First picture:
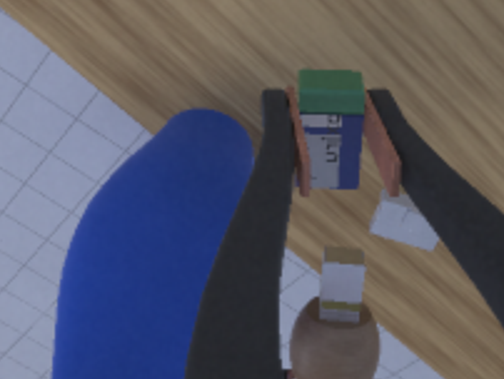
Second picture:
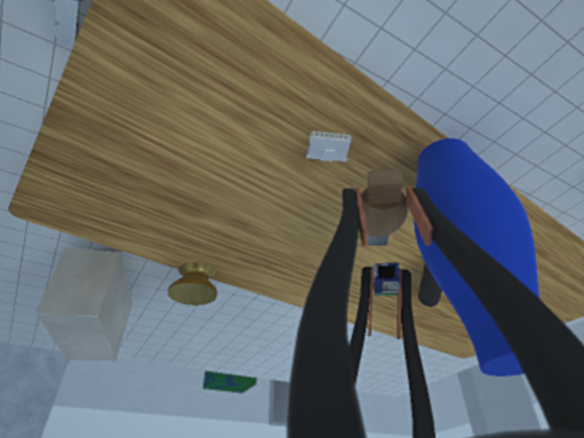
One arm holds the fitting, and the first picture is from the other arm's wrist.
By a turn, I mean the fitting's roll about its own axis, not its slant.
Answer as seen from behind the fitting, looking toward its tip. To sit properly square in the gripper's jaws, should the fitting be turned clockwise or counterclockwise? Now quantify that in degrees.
0°
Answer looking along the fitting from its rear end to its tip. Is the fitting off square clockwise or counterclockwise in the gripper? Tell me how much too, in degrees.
0°
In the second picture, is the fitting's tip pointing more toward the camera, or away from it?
away
